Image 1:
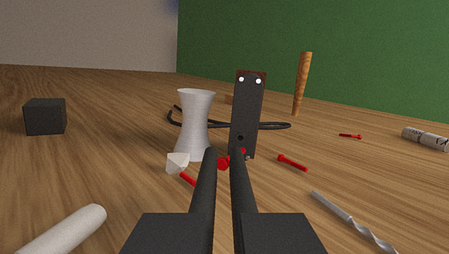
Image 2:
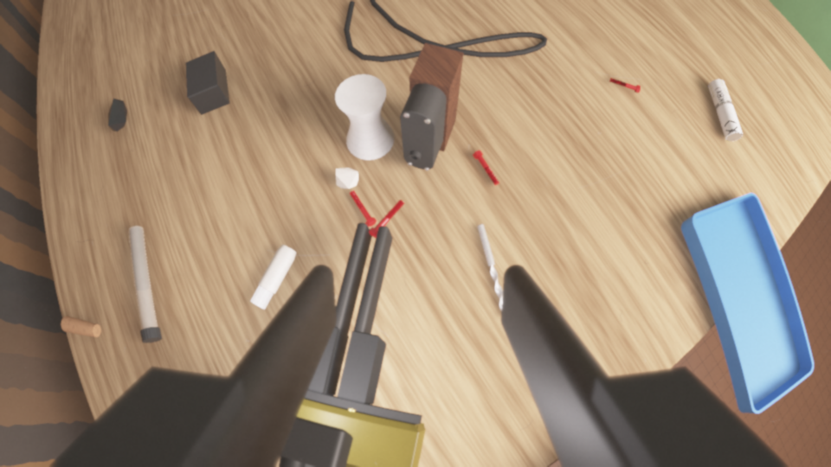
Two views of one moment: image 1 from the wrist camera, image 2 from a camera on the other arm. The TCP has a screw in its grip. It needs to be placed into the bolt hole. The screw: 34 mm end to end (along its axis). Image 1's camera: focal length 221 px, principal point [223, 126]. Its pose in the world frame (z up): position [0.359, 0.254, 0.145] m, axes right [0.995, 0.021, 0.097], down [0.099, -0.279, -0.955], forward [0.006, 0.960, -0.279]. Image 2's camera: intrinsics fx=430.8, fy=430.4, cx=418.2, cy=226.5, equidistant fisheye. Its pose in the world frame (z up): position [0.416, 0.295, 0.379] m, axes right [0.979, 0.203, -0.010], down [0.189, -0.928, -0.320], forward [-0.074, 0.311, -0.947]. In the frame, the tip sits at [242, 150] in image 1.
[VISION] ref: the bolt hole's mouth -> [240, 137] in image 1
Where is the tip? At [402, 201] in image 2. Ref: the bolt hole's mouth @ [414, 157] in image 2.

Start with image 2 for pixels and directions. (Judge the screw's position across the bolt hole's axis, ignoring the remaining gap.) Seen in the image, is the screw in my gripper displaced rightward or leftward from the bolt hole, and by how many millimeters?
Rightward, 3.5 mm
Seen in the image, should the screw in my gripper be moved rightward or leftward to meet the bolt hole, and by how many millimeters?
Leftward, 3.5 mm
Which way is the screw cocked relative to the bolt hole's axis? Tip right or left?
Right
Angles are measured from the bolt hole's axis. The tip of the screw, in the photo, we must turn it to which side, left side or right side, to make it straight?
left
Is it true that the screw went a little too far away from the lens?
No
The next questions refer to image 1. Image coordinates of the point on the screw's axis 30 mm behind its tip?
[224, 162]
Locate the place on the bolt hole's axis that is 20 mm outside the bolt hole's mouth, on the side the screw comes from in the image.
[238, 145]
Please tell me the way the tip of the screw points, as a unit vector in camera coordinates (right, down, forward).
[0.47, -0.17, 0.86]
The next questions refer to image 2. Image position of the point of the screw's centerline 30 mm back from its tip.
[375, 231]
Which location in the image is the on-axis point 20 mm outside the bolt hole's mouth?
[405, 179]
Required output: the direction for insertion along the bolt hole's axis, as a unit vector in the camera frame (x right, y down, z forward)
[0.32, -0.90, 0.30]
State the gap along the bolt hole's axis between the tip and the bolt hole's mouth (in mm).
39.4 mm
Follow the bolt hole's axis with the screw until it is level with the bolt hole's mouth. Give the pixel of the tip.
[419, 157]
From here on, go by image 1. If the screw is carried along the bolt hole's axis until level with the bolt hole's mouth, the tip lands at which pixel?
[245, 135]
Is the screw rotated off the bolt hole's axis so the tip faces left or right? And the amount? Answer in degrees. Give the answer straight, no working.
Right, 20°
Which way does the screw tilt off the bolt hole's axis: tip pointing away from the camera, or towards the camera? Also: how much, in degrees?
Away, 1°
